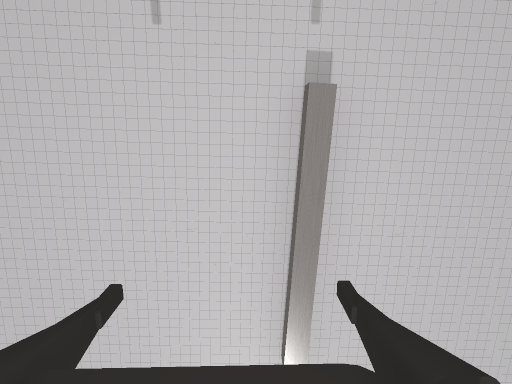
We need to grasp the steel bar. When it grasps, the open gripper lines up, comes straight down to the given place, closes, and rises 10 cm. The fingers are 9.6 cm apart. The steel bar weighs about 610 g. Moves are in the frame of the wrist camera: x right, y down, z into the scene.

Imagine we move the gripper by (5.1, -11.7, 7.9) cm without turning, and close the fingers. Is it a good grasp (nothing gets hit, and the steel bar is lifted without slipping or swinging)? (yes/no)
no

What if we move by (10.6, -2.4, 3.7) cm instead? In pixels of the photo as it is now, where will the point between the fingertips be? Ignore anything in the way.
(419, 227)

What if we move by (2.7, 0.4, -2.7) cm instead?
(299, 325)

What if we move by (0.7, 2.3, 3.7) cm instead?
(248, 307)
